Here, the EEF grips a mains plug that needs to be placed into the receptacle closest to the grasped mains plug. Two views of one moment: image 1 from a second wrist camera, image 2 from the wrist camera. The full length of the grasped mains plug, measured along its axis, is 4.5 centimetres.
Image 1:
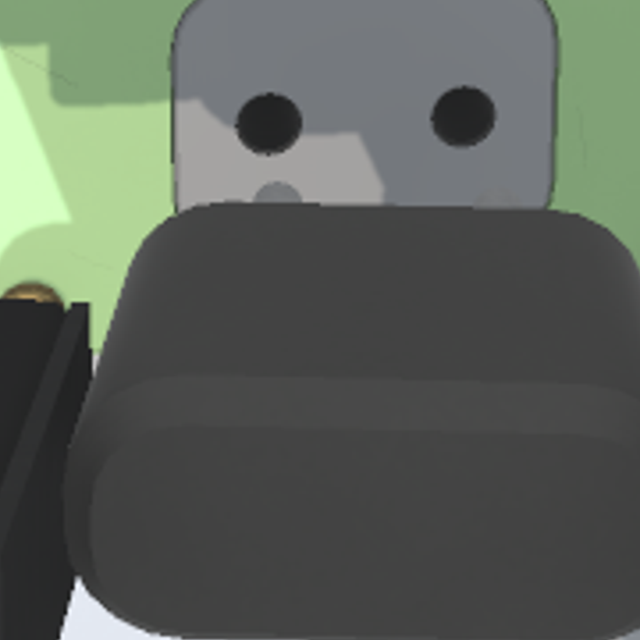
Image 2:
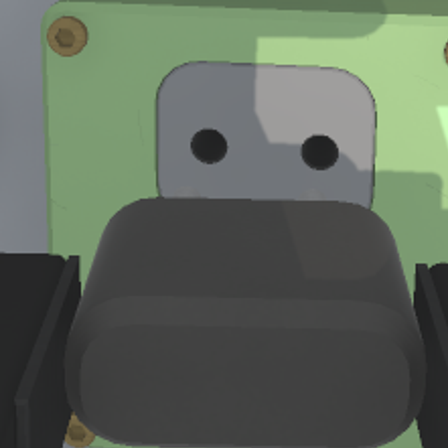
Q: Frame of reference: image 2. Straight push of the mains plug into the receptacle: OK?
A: Not yet. Swing the mains plug's tail end 6.6 deg left, pivoting on its tip. Then guide it straight in.
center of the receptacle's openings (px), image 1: [366, 120]
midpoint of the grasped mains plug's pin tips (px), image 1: [388, 205]
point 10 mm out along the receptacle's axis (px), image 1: [377, 164]
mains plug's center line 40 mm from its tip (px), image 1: [381, 482]
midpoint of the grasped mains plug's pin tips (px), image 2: [249, 199]
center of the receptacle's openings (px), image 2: [264, 149]
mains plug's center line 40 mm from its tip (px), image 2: [245, 357]
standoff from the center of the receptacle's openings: 19.1 mm
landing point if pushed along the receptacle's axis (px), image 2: [263, 151]
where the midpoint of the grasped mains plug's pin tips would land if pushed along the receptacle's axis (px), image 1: [367, 117]
